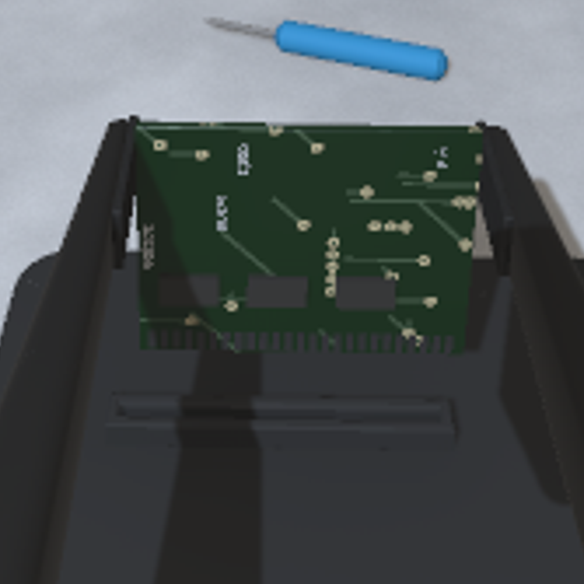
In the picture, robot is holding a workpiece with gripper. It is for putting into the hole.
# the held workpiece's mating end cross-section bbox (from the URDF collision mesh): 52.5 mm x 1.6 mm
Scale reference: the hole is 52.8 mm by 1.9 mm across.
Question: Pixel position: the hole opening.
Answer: (279, 411)

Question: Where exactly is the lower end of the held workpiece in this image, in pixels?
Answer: (301, 348)

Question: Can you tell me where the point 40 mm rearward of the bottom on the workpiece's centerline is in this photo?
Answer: (308, 140)

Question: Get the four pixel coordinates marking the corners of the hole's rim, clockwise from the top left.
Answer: (123, 403), (436, 408), (438, 418), (121, 413)

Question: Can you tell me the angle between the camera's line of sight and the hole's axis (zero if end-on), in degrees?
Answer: 42°

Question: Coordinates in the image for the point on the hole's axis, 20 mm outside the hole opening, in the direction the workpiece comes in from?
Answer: (282, 314)

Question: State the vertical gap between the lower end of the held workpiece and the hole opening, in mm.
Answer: 12 mm

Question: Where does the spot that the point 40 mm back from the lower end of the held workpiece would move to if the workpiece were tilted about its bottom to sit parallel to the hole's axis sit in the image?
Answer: (308, 140)

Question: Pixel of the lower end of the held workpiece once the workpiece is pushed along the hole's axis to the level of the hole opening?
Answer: (299, 406)

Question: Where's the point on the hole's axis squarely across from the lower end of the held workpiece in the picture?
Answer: (281, 352)

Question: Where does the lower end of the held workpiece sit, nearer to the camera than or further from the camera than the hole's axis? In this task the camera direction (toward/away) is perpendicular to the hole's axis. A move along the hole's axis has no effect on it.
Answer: Further

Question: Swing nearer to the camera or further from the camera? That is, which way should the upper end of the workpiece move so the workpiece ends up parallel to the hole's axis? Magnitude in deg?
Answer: 0°

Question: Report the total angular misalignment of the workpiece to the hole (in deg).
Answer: 0°
